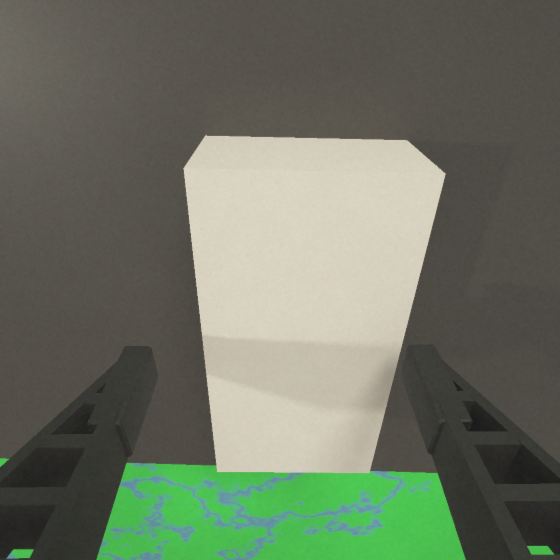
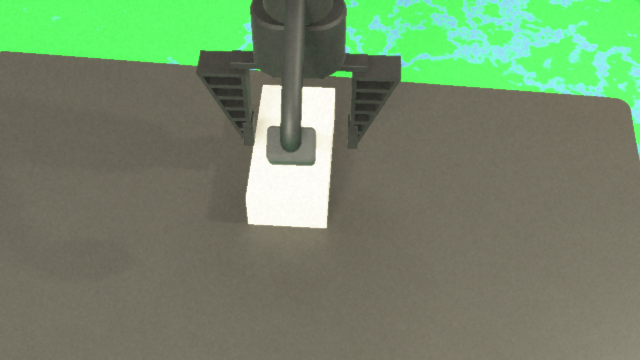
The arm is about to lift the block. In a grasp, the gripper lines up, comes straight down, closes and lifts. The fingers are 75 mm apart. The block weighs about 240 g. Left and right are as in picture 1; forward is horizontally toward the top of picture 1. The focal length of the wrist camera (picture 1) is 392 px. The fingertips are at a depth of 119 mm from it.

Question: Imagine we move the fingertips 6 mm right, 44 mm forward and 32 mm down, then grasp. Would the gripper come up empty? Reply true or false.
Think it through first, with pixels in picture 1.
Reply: Open fingertips: (177, 186) and (419, 184)
Their height above the table: 9 mm
Way in: clear.
The fingers overlap it by 25 mm from their tips.
Width at the pads: 62 mm
Once gripped, the pads press on it head-on.
Weight: about 240 g
Center of mass: (299, 328), 51 mm horizontally from the middle of where it's gripped
The pads can hold that.
Answer: false
